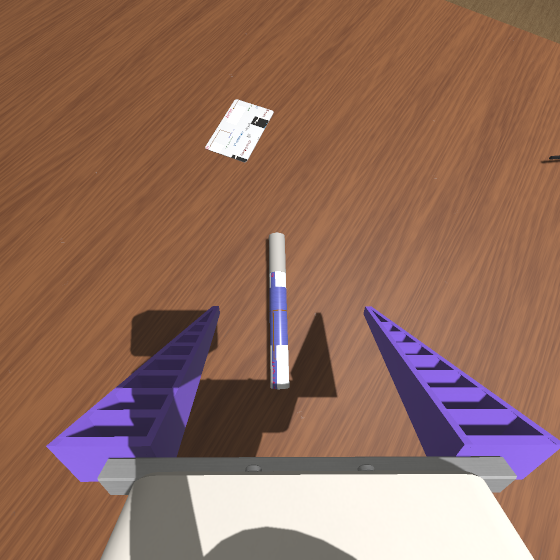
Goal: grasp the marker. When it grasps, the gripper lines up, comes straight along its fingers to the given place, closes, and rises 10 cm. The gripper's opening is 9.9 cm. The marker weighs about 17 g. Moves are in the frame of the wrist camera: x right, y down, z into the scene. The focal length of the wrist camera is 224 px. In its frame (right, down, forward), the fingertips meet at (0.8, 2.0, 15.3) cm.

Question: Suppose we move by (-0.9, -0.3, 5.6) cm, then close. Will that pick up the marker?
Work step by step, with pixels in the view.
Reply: Open fingertips: (225, 298) and (331, 298)
Their height above the table: 0.8 cm
Way in: clear.
The fingers overlap it by 1.4 cm from their tips.
Width at the pads: 1.5 cm
Once gripped, the pads press on it head-on.
Weight: about 17 g
Center of mass: (278, 304)
The pads can hold that.
Answer: Yes

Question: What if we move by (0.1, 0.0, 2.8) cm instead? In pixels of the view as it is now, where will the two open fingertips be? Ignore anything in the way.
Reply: (229, 305) and (352, 305)

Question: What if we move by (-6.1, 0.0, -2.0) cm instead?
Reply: (106, 314) and (273, 314)
